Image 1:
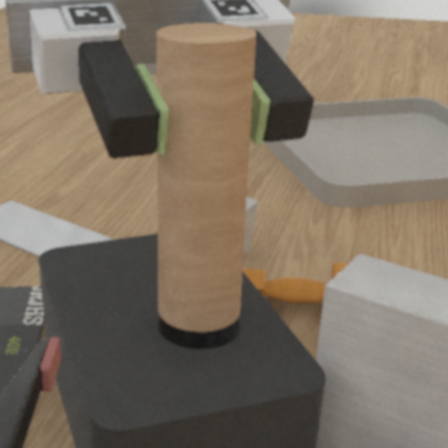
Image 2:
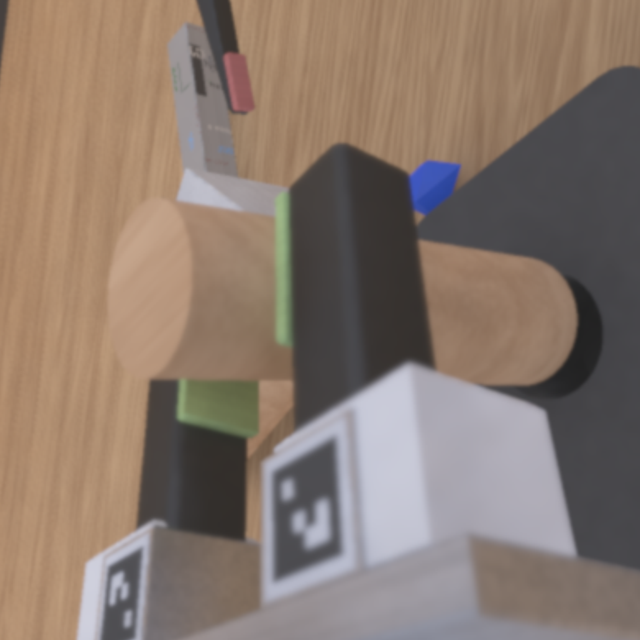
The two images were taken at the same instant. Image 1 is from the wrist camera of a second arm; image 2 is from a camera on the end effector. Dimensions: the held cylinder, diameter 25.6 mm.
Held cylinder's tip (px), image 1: x=199, y=308
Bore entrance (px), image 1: x=198, y=325
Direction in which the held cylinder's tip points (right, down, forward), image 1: [0.01, 0.87, 0.49]
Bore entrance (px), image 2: x=544, y=334
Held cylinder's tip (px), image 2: x=520, y=321
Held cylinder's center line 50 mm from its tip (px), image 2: x=329, y=303
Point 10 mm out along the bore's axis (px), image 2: x=513, y=332
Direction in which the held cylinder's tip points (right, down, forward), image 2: [0.81, 0.09, 0.58]
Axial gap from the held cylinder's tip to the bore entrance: 8 mm
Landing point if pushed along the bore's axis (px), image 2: x=543, y=323
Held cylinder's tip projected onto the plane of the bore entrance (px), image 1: x=198, y=329
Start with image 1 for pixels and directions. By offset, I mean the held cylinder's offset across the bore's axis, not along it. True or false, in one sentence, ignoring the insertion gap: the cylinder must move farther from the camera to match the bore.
True, it must move farther from the camera.
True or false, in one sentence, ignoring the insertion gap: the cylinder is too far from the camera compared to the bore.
False, it is not too far from the camera.
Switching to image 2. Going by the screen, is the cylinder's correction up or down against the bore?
The correction is down on the screen.
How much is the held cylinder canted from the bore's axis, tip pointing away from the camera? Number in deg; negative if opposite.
0
